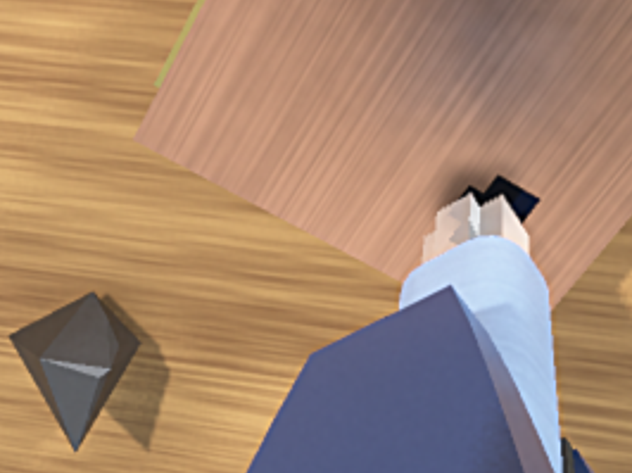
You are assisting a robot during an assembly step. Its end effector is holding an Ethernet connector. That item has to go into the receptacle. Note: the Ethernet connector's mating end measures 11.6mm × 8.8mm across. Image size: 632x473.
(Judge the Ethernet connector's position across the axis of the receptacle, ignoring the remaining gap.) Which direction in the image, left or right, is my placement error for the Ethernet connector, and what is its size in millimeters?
Left, 2.4 mm

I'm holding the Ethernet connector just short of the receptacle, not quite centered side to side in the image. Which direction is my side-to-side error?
Leftward.

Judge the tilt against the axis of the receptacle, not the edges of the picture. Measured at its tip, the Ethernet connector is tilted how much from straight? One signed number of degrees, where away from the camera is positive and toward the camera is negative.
+3°

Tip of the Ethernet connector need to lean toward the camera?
Yes

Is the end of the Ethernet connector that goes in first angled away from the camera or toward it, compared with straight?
away

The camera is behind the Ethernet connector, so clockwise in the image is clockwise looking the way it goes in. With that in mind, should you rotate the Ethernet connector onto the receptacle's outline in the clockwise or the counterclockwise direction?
Rotate it in the counterclockwise direction.
